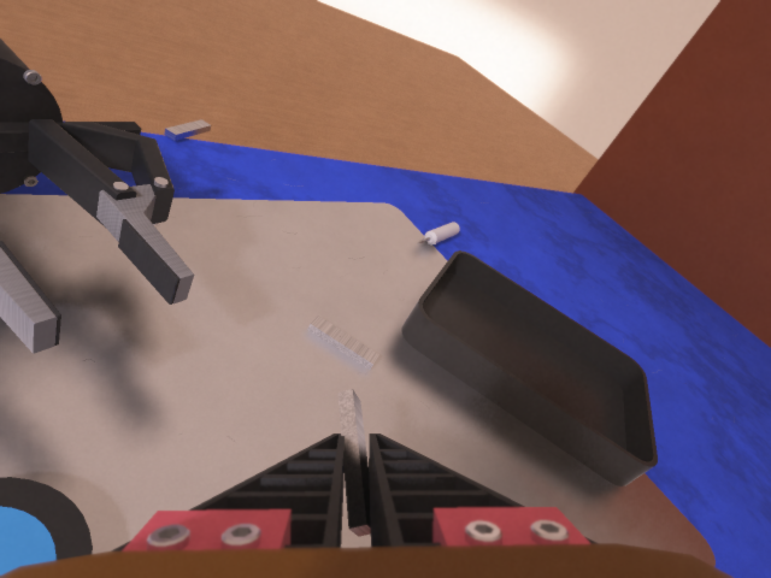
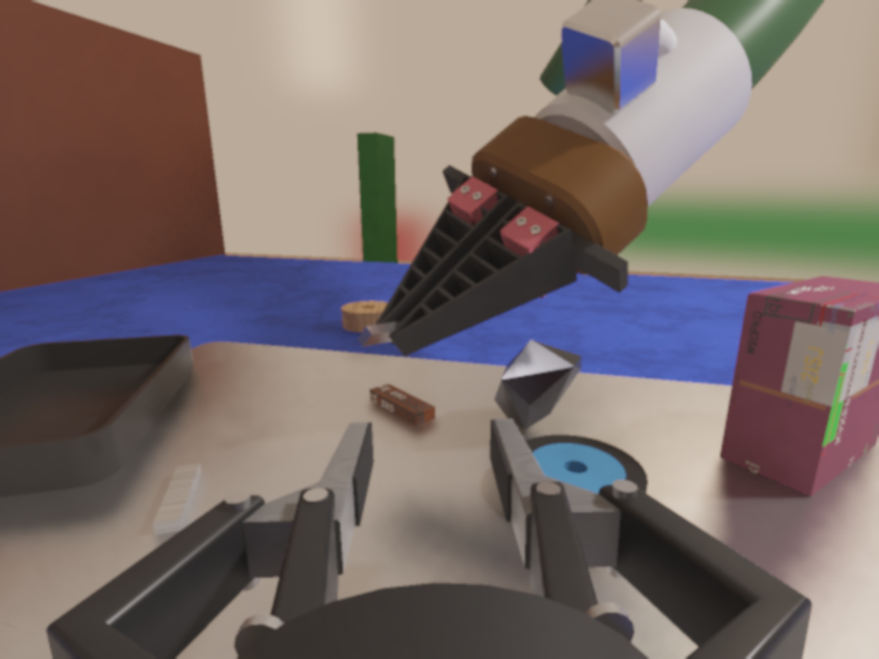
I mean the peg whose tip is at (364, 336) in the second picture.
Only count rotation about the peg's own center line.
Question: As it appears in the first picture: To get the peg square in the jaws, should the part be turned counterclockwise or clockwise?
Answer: Clockwise
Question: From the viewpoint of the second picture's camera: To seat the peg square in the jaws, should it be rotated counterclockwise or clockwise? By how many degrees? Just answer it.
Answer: Counterclockwise, 18°
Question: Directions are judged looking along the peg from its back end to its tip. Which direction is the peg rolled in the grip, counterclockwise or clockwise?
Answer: Counterclockwise
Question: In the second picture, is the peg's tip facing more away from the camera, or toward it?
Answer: Toward
